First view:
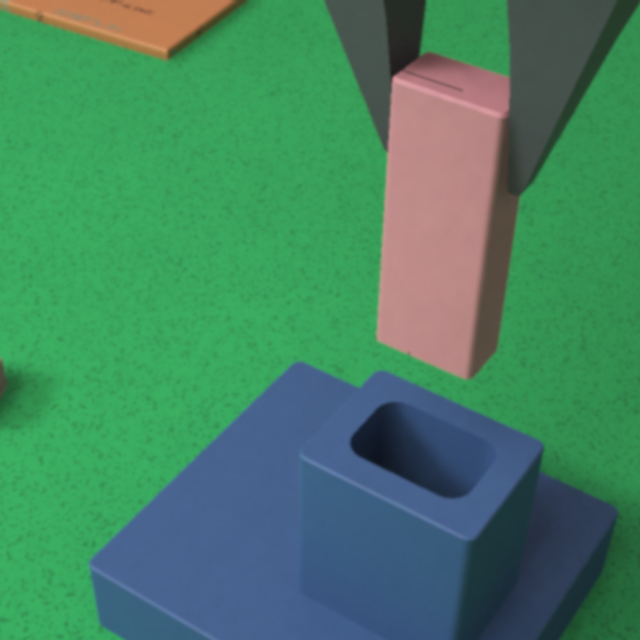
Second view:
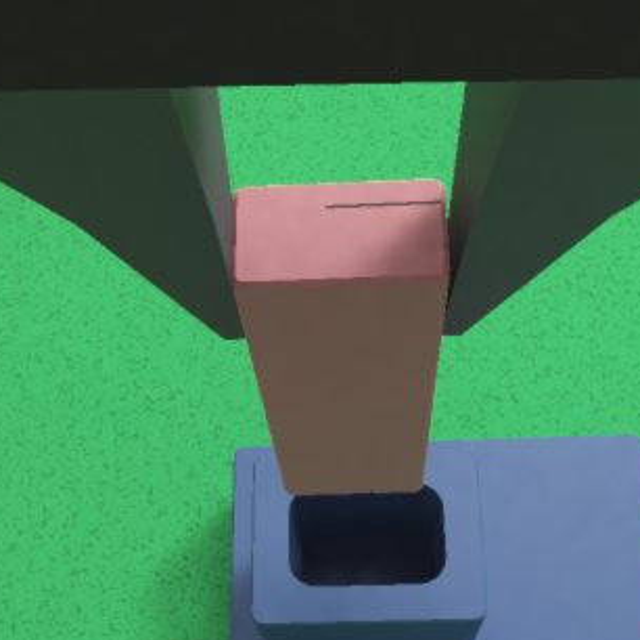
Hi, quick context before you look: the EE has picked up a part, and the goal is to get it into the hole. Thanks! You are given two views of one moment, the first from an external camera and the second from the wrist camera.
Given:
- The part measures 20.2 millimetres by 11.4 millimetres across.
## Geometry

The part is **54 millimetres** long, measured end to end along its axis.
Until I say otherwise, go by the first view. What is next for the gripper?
It's lined up and straight, so slide it straight in.
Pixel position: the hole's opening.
(422, 448)
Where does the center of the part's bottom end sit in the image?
(436, 345)
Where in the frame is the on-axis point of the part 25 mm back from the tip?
(448, 235)
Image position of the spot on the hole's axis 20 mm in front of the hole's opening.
(430, 375)
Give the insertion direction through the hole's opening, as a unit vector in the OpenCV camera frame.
[-0.02, 0.73, 0.68]
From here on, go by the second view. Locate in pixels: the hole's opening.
(366, 533)
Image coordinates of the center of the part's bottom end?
(352, 458)
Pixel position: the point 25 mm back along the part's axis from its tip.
(347, 378)
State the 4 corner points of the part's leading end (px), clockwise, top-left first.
(288, 428), (416, 424), (419, 489), (287, 493)
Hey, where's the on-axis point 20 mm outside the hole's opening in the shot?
(364, 493)
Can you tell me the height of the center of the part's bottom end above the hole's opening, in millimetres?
29.9
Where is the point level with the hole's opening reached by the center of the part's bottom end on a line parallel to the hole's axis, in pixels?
(357, 524)
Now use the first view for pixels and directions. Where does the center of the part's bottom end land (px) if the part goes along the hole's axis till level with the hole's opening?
(424, 456)
